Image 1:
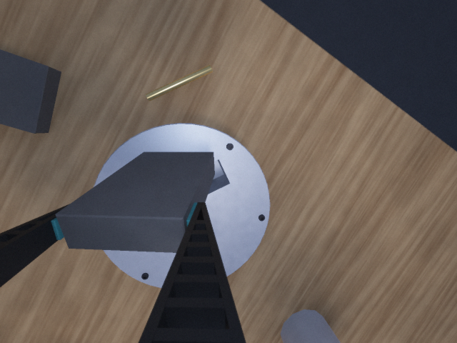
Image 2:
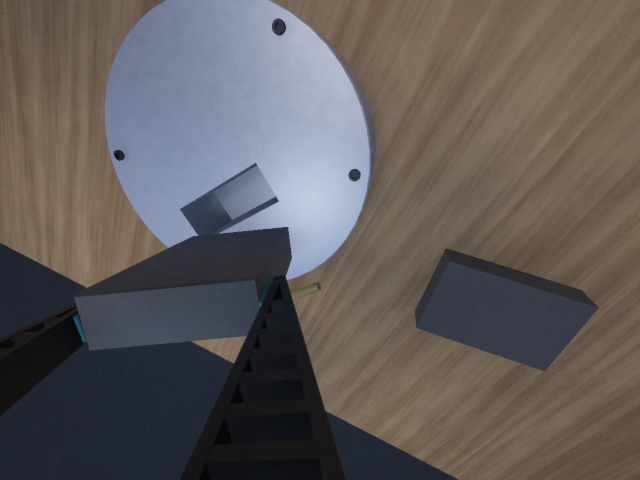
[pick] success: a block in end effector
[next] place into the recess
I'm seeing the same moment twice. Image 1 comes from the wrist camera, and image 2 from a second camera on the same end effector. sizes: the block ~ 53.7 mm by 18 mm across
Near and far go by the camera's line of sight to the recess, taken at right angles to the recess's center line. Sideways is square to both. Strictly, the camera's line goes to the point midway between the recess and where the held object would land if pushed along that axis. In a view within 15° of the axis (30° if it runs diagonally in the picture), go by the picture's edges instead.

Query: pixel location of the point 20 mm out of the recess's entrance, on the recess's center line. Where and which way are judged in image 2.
(207, 217)

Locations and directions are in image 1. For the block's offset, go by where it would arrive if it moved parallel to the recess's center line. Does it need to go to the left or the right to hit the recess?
right

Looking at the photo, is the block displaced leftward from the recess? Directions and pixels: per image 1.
Yes

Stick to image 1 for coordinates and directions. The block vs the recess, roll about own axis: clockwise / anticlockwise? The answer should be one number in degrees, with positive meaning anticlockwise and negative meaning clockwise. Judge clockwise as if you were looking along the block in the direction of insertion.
-23

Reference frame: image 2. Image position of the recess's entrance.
(227, 205)

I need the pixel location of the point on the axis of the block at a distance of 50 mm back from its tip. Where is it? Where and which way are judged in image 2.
(211, 276)

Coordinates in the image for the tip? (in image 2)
(242, 246)

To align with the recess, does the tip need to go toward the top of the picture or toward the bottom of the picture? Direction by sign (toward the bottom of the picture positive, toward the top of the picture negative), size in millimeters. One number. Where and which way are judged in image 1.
22.0

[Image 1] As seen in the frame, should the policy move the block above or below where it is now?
Below

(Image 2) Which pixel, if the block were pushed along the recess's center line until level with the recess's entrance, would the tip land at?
(249, 241)

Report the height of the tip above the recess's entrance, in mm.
8.0 mm

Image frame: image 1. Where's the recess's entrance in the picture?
(192, 186)

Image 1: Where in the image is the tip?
(179, 162)

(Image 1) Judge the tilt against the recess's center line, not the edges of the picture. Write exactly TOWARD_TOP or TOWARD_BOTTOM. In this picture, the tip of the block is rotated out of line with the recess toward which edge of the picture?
TOWARD_TOP

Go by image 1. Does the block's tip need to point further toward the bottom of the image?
Yes

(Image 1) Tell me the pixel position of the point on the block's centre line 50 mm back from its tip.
(154, 194)

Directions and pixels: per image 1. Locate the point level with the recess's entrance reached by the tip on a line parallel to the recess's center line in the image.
(180, 161)

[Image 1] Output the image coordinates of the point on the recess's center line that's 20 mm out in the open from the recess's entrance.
(192, 194)

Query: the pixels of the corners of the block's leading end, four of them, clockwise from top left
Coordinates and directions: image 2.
(194, 237), (287, 227), (291, 256), (199, 265)

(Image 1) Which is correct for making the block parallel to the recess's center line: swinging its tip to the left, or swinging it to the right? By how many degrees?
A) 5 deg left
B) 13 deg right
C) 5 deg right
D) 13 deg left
D

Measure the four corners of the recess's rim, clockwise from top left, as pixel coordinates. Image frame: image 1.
(153, 190), (218, 159), (230, 183), (167, 214)

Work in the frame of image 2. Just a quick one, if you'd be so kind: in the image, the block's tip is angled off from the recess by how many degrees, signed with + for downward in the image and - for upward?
+2°
